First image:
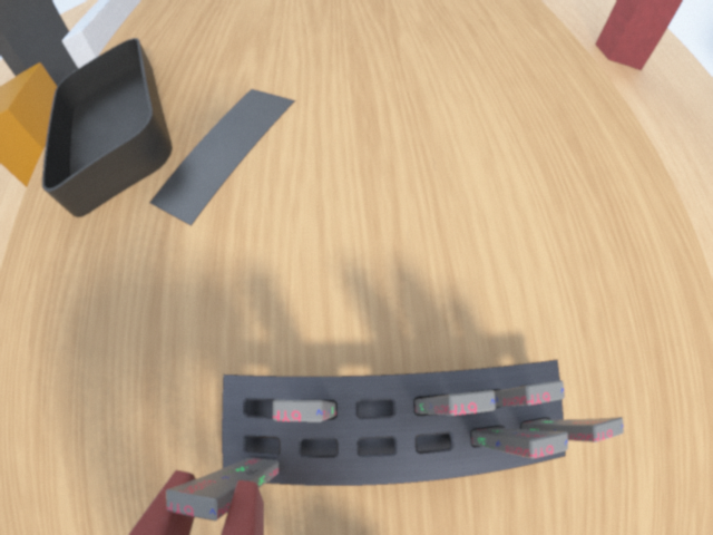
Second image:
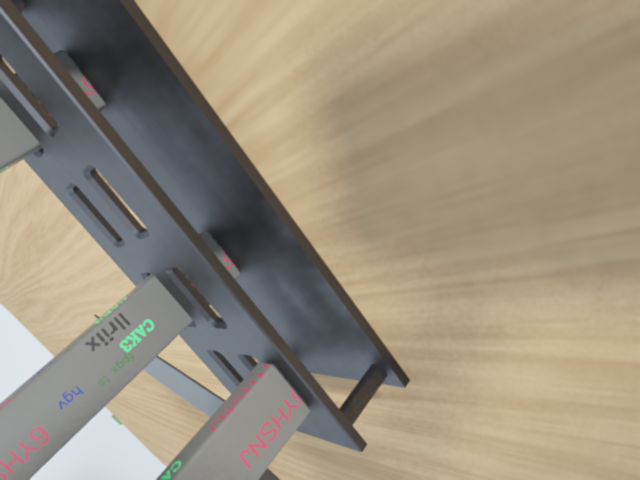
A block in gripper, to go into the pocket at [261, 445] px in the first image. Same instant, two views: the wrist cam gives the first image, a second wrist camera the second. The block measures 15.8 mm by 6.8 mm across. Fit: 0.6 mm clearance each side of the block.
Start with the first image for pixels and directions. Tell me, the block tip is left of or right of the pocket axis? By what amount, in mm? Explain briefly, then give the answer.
Tip at [262, 465], pocket at [261, 445]
Gap along the axis ≈ 0.1 mm
Pushed straight in, it lands at [262, 465]
Its miss has a component of 1.6 px right
Scale that way ≈ 2.0 px/mm
Offset = 1.6 / 2.0 = 0.8 mm
=> 0.8 mm right

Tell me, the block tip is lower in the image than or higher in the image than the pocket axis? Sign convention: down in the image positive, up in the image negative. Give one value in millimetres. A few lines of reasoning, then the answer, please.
Tip at [262, 465], pocket at [261, 445]
Gap along the axis ≈ 0.1 mm
Pushed straight in, it lands at [262, 465]
Its miss has a component of 19.6 px down in the image
Scale that way ≈ 1.97 px/mm
Offset = 19.6 / 1.97 = 9.9 mm
=> 9.9
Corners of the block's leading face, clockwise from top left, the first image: [248, 458], [277, 461], [277, 472], [248, 469]
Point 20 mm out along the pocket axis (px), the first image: [249, 450]
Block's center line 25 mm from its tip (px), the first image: [247, 474]
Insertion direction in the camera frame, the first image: [0.00, 0.37, 0.93]
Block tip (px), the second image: [286, 385]
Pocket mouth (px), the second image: [266, 381]
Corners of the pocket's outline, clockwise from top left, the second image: [238, 356], [254, 358], [295, 407], [278, 403]
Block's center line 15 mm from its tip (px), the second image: [243, 437]
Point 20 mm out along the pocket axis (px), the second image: [210, 448]
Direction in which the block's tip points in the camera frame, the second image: [0.59, -0.62, 0.52]
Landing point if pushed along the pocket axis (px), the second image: [286, 384]

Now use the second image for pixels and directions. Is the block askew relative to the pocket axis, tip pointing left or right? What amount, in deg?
0°
